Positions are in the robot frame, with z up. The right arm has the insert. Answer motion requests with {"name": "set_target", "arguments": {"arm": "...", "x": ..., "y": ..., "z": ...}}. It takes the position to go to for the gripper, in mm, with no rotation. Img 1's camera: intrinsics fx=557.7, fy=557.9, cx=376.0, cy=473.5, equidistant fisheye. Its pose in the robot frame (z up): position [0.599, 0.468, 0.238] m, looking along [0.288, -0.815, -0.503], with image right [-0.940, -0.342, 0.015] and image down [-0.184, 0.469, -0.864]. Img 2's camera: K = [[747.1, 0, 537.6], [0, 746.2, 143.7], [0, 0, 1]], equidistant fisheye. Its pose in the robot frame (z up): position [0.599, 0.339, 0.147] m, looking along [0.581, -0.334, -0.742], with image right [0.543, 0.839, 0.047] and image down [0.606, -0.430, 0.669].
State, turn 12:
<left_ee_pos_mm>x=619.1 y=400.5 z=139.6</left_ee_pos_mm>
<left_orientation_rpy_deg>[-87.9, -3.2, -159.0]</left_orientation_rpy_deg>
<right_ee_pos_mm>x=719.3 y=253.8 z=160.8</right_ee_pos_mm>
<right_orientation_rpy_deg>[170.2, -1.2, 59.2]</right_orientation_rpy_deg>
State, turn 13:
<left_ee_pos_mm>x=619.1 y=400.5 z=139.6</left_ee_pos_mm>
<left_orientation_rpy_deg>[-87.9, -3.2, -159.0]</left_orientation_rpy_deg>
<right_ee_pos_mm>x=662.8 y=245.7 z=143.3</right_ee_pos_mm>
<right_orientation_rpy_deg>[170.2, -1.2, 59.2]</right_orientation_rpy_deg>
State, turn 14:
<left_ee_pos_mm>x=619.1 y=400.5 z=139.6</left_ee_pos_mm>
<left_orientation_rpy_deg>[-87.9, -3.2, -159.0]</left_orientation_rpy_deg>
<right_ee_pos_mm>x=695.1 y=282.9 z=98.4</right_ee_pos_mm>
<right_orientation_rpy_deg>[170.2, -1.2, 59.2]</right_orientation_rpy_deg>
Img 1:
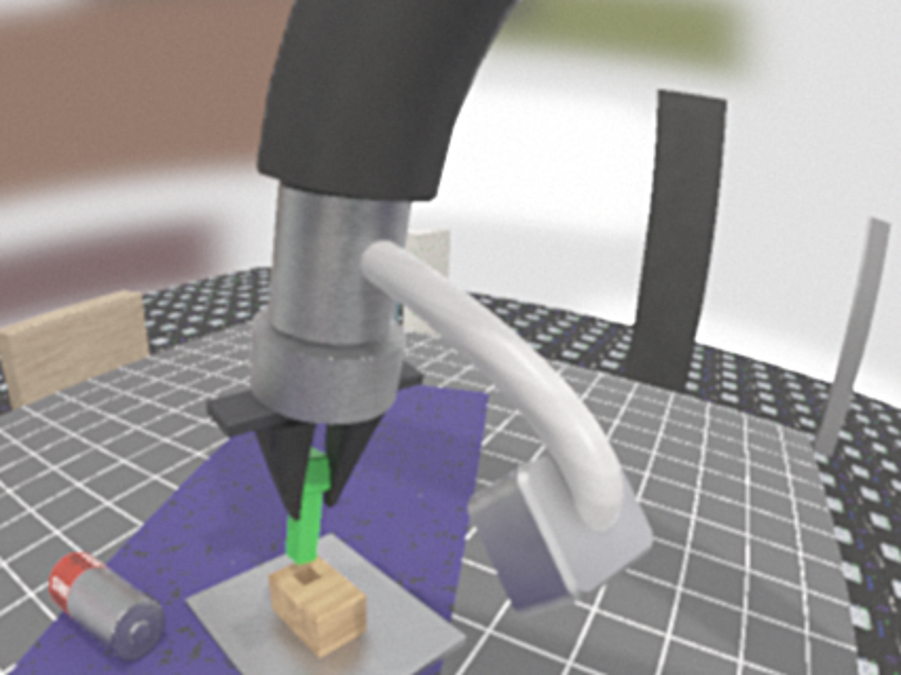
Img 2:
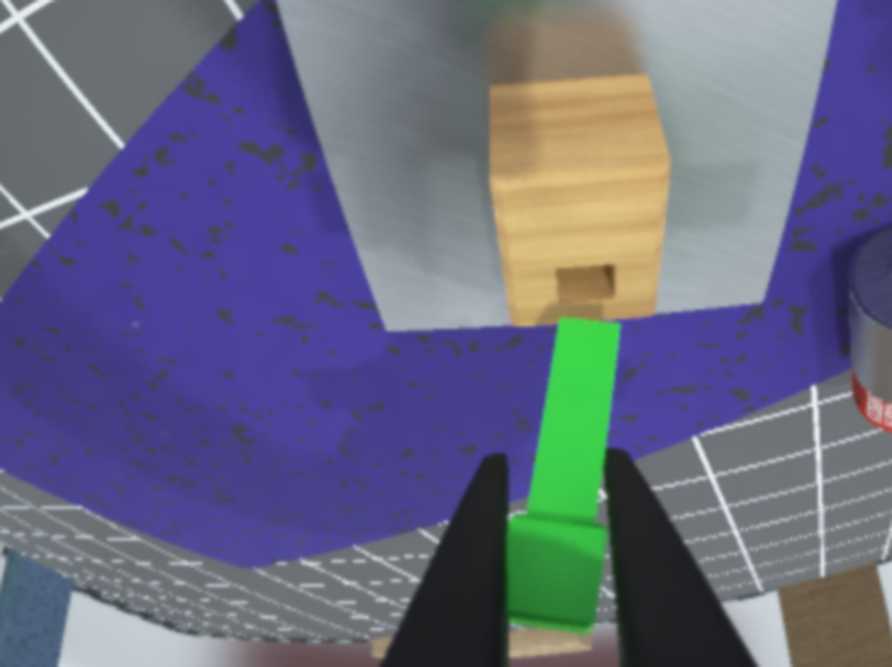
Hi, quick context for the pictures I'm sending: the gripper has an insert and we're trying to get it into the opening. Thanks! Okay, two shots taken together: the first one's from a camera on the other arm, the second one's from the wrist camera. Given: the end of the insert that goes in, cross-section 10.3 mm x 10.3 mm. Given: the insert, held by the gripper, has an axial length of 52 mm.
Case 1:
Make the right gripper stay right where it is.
{"name": "set_target", "arguments": {"arm": "right", "x": 695.1, "y": 282.9, "z": 98.4}}
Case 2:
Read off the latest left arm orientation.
[-87.9, -3.2, -159.0]
